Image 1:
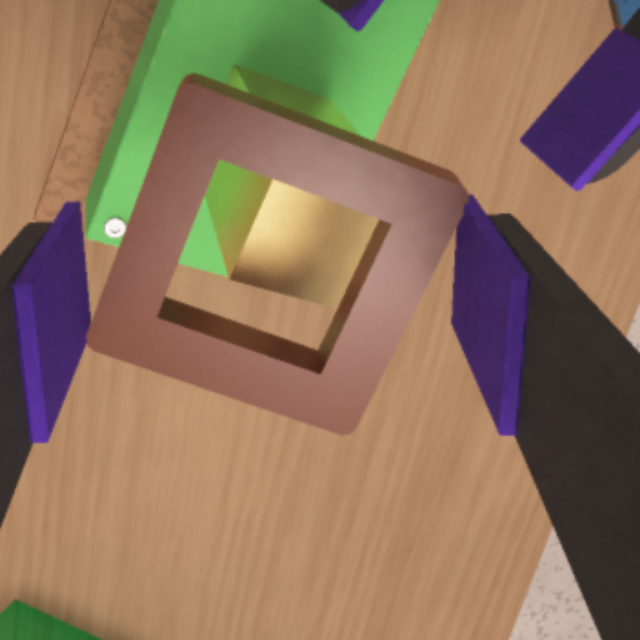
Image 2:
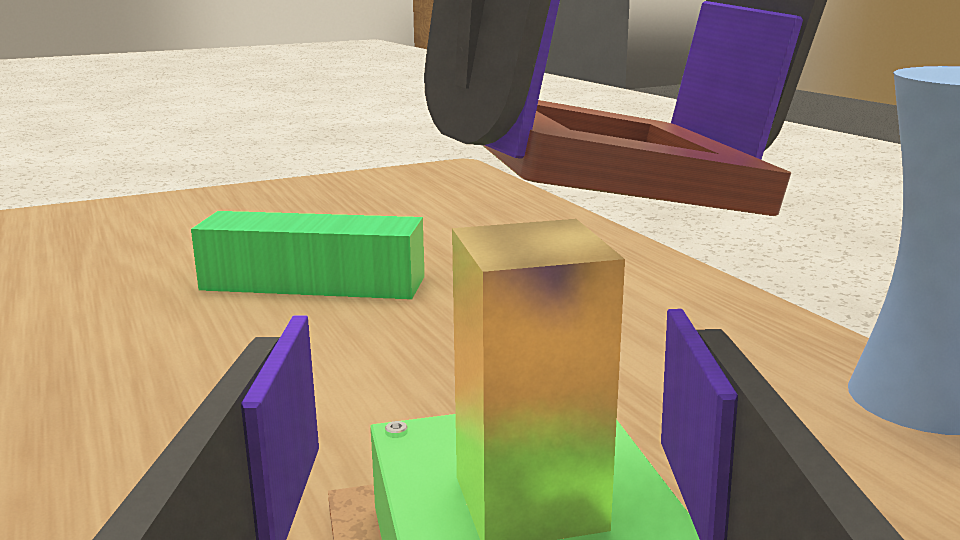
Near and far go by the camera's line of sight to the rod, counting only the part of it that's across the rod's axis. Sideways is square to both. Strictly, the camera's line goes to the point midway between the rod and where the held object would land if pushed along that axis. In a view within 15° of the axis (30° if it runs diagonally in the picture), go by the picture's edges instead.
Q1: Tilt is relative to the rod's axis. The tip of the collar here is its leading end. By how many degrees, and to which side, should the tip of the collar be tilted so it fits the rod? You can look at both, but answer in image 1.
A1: 7.9° to the left

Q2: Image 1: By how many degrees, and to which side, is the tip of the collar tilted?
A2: 7.9° to the right

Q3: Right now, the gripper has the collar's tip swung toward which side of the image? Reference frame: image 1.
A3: Right

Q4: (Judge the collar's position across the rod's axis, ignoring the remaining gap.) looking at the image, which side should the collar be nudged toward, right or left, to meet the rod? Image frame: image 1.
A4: right

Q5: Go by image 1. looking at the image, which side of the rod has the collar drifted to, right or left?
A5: left

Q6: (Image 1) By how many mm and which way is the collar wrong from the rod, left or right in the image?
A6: 8.2 mm left

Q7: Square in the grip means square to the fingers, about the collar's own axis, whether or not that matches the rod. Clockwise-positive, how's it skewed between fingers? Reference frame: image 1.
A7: +22.6°

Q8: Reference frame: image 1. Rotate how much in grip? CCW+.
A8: +22.6°

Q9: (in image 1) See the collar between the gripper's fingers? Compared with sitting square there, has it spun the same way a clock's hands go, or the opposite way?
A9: It has spun the same way as a clock's hands, by 22.6°.

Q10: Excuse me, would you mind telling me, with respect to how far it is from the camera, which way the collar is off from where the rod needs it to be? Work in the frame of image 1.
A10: Too near the camera

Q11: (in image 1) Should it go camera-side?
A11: No.

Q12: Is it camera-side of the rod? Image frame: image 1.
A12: Yes.

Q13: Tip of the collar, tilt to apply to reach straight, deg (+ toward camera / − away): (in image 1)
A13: 8.8°

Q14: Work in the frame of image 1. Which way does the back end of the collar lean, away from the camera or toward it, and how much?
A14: Toward the camera, 8.8 degrees.
